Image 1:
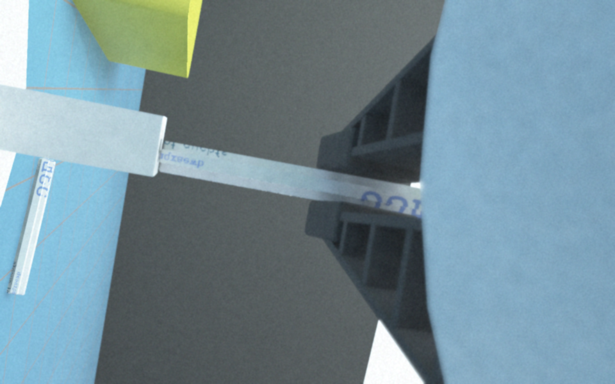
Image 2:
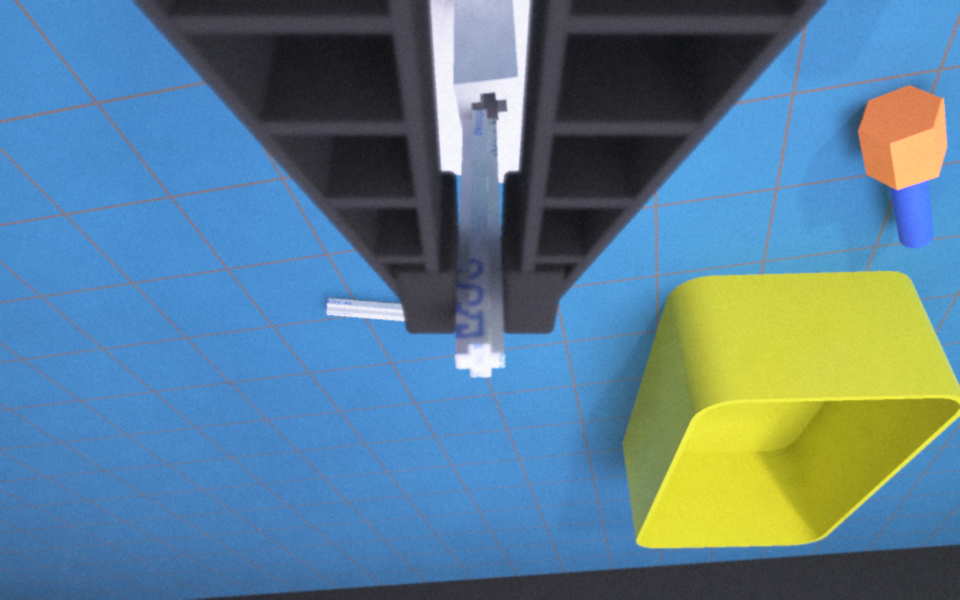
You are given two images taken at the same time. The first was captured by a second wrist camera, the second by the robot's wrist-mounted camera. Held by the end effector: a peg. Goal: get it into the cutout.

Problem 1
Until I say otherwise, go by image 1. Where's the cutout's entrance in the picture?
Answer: x=160, y=145
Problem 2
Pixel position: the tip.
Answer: x=162, y=156
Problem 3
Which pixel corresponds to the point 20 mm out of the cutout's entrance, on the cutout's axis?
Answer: x=244, y=161
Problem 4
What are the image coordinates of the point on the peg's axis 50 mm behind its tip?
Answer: x=364, y=193
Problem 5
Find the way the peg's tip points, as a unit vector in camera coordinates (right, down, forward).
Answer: [-0.98, -0.18, -0.04]
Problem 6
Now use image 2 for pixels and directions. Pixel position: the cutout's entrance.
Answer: x=489, y=107
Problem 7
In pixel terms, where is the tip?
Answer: x=480, y=124
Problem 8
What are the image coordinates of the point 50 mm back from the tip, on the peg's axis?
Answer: x=480, y=279
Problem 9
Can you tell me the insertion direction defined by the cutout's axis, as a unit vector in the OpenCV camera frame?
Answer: [-0.01, -0.81, 0.59]
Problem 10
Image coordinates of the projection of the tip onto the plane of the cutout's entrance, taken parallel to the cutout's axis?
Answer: x=479, y=121
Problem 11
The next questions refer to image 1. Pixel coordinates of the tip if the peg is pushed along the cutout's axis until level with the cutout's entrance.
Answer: x=159, y=155
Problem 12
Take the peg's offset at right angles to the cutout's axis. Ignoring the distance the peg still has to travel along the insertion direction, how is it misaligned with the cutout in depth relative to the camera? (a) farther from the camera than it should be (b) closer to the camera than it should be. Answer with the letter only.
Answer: a
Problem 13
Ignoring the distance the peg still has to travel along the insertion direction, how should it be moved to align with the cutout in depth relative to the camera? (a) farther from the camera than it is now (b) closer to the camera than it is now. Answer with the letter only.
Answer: b
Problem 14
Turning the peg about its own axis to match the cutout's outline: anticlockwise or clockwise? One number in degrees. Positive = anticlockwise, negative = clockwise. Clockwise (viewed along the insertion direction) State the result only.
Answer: 5
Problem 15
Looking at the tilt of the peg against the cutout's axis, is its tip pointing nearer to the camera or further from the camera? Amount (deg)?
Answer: Further, 10 degrees
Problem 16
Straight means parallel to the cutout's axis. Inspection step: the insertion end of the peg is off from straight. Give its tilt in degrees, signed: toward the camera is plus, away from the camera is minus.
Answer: -10°
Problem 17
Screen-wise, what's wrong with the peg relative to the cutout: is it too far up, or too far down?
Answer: It's too far down on the screen.
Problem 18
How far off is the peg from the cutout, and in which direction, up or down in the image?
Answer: 2 mm down
